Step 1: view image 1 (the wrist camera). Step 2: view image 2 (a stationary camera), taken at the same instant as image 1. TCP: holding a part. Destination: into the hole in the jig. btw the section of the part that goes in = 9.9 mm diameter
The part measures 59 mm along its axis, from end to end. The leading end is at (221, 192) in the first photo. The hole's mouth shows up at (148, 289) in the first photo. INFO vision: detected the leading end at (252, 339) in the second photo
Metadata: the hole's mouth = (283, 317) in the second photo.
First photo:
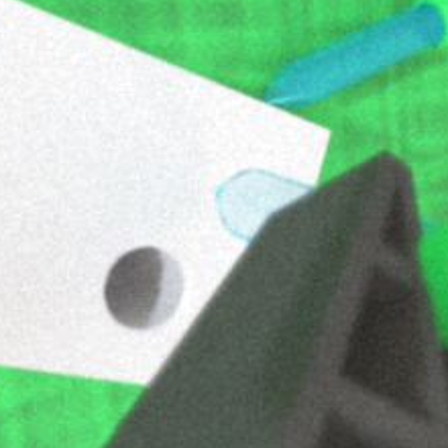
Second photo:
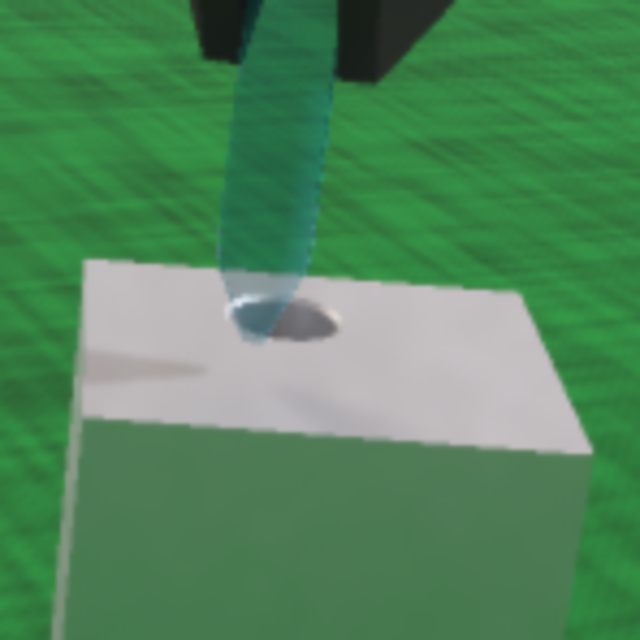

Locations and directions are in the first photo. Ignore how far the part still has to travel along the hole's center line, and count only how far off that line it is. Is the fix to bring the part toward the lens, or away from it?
Toward the lens, 4 mm.

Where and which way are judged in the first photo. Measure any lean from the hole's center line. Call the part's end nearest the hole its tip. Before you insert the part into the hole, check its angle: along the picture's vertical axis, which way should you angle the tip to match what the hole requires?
Down

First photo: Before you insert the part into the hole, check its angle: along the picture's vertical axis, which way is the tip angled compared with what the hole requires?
Up

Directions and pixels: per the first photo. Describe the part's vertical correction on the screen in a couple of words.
Move it down

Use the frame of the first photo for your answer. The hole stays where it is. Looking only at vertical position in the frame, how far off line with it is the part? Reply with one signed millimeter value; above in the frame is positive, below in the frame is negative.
+16 mm

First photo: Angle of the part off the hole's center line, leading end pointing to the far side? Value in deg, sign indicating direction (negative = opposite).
1

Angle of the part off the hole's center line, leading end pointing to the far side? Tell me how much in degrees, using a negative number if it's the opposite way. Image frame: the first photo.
1
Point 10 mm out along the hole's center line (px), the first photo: (181, 303)
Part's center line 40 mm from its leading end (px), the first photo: (392, 258)
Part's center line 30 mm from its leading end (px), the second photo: (287, 63)
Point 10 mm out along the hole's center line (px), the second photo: (293, 234)
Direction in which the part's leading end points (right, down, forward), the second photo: [-0.11, 0.97, 0.24]
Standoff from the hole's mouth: 4 mm
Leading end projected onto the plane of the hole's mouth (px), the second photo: (249, 370)
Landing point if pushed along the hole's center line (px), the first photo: (209, 189)

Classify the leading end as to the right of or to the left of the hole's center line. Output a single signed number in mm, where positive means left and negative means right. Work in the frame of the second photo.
3
